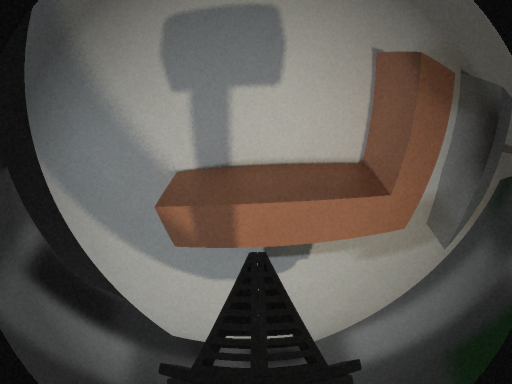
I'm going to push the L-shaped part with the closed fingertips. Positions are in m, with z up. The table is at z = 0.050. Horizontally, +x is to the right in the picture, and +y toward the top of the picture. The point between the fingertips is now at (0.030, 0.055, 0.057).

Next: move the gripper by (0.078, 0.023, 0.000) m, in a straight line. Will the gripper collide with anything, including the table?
No.

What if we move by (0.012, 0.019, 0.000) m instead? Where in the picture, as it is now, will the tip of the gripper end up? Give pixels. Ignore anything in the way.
(280, 240)

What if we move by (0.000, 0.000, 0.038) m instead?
(258, 318)

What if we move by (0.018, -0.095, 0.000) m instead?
(274, 305)
